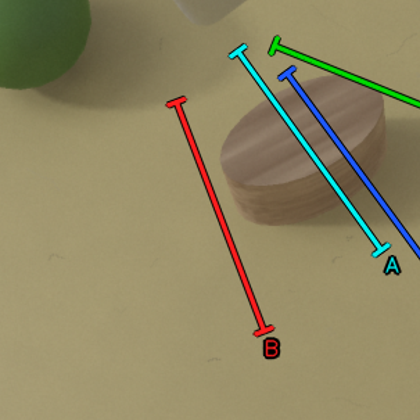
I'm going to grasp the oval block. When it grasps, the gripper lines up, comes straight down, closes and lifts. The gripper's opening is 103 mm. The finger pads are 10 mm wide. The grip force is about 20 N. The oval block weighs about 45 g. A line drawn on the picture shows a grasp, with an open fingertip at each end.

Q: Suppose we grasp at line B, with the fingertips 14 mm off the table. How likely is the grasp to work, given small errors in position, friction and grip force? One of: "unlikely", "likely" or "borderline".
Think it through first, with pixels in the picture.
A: Open fingertips: (176, 102) and (264, 330)
Way in: clear.
Between the pads: nothing. They close 2 mm to the side of it.
Answer: unlikely
